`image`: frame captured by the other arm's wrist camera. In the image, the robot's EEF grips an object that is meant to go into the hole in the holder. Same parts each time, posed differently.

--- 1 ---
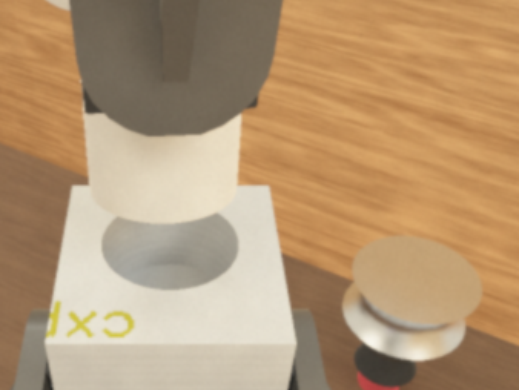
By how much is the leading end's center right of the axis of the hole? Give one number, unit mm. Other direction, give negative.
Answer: -1
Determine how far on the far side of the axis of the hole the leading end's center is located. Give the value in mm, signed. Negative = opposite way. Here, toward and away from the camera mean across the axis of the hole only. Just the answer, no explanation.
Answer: -3
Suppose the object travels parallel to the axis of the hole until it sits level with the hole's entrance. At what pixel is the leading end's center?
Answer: [163, 252]
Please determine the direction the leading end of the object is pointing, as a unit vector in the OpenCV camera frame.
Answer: [0.00, 0.80, 0.61]

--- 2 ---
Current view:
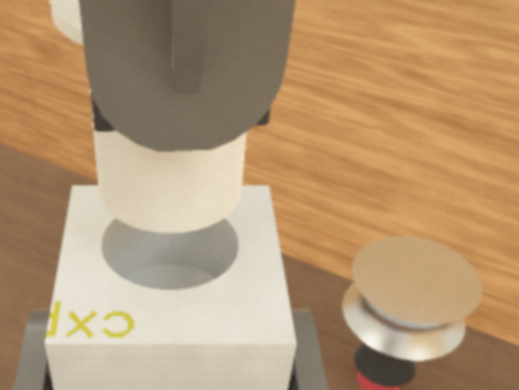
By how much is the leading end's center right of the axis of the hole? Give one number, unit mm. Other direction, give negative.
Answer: 0
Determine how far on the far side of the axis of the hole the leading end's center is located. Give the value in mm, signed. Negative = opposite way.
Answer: 0
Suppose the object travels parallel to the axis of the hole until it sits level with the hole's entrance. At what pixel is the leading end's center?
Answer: [170, 242]
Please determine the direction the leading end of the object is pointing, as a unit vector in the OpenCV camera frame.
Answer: [0.00, 0.71, 0.70]

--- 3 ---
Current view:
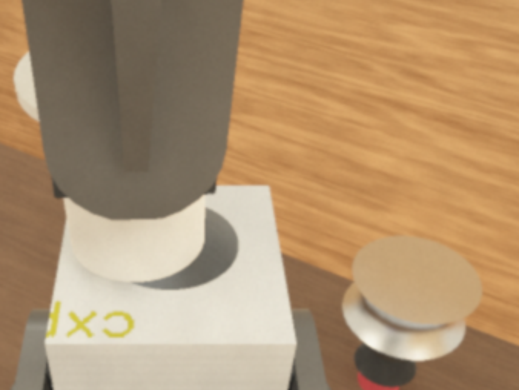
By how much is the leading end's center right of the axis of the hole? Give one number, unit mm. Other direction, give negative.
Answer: -6
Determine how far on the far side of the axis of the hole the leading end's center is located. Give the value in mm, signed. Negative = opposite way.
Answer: 0
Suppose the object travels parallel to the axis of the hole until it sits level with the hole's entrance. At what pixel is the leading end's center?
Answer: [138, 241]
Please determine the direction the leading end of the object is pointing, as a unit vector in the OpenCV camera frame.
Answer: [0.03, 0.71, 0.71]

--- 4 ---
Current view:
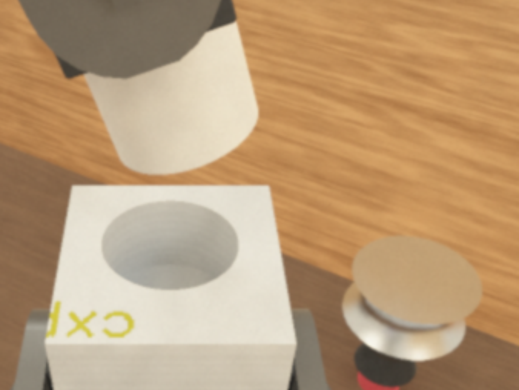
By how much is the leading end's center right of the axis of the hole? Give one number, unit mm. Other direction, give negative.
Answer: +3
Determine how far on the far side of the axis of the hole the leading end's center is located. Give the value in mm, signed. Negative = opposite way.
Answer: +4
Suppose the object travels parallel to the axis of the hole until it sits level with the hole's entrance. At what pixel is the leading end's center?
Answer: [184, 228]
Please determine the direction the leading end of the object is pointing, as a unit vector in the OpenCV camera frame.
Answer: [0.30, 0.68, 0.67]

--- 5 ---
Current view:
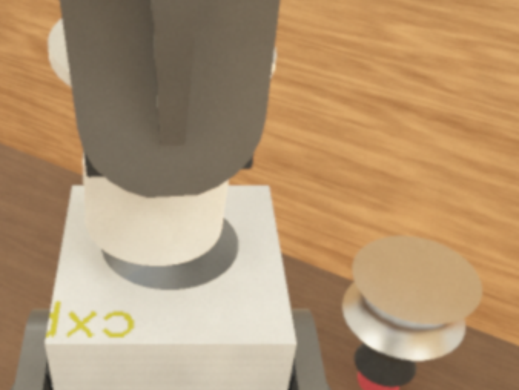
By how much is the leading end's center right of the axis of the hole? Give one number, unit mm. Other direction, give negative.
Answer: -3
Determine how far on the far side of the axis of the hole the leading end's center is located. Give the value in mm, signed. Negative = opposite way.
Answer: 0
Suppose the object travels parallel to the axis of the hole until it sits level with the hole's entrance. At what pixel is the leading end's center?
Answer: [154, 243]
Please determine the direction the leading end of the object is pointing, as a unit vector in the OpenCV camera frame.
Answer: [-0.06, 0.71, 0.70]

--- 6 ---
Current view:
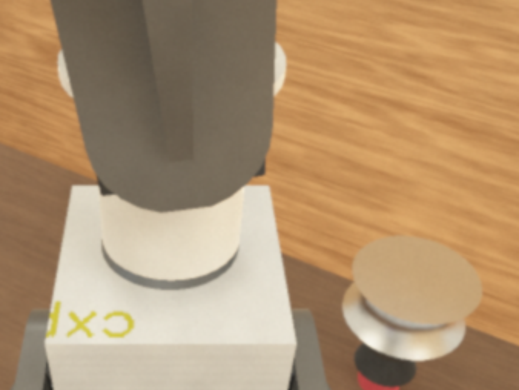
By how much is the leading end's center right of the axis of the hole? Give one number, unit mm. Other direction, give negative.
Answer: 0
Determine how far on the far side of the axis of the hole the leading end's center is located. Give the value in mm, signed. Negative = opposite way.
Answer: -3
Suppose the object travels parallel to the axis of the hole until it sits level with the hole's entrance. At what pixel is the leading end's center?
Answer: [170, 251]
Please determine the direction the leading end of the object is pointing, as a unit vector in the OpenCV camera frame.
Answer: [0.00, 0.73, 0.68]

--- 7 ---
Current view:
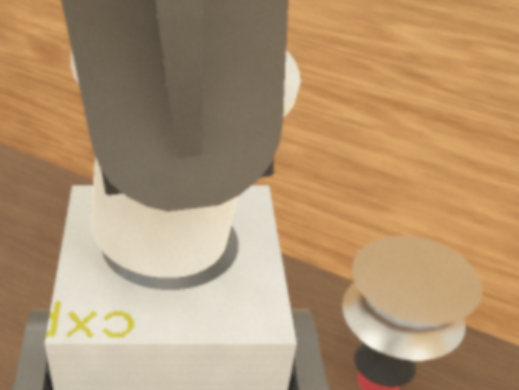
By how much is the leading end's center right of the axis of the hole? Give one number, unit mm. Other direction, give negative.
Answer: -2
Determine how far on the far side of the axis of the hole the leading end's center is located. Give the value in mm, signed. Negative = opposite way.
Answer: -2
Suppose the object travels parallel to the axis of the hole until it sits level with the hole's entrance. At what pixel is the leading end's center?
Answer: [159, 247]
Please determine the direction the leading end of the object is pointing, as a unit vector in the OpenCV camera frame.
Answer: [-0.13, 0.67, 0.73]

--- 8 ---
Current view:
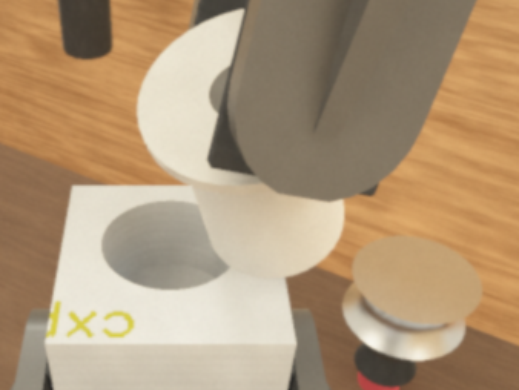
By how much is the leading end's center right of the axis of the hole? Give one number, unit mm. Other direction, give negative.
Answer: +19
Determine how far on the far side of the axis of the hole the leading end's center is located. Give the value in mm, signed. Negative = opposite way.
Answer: +3
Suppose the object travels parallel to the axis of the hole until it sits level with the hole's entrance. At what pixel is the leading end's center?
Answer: [271, 239]
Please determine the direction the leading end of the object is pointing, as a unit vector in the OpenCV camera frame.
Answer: [0.23, 0.46, 0.86]
